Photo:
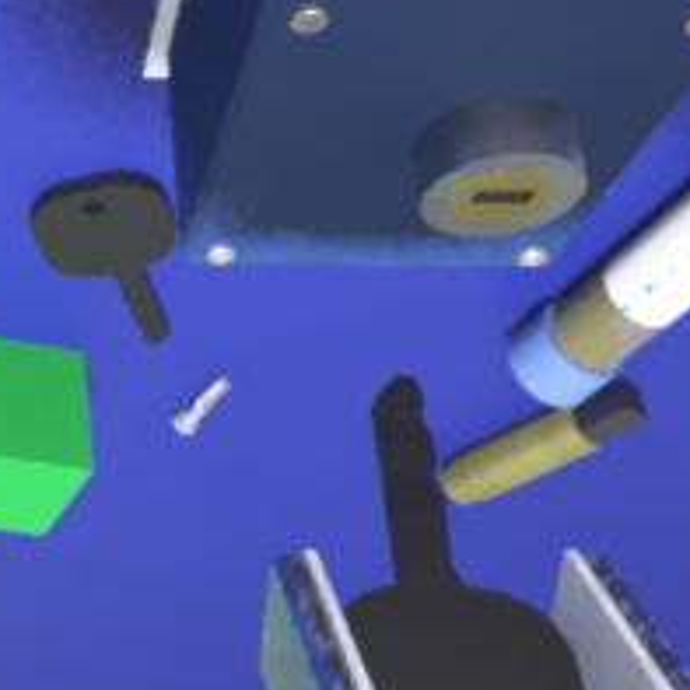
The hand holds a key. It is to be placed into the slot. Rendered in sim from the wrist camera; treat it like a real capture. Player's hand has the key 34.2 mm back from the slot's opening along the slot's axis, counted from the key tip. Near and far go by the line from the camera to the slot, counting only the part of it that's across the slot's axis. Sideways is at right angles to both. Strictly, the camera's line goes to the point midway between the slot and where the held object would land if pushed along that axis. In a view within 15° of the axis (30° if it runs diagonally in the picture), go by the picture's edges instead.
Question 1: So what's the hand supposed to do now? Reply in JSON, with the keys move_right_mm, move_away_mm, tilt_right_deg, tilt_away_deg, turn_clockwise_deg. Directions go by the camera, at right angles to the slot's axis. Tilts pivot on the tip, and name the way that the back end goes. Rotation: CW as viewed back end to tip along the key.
{"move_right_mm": 15.0, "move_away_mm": 22.0, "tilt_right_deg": -1, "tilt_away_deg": 10, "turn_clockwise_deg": 1}
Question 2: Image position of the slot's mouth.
[502, 196]
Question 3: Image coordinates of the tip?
[402, 382]
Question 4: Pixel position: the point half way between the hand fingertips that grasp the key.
[429, 610]
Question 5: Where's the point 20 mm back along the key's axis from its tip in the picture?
[426, 535]
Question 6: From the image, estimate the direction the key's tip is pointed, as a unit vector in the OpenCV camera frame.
[0.05, -0.81, 0.58]
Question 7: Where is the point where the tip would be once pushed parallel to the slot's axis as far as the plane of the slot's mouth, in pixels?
[366, 132]
